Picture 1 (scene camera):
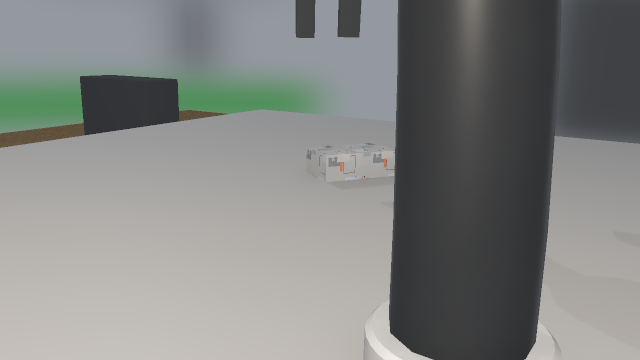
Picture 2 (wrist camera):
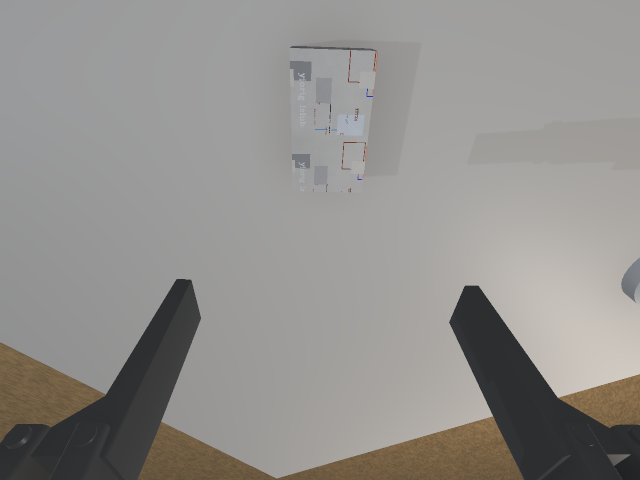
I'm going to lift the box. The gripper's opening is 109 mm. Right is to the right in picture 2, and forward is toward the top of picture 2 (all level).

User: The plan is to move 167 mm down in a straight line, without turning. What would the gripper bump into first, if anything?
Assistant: The table
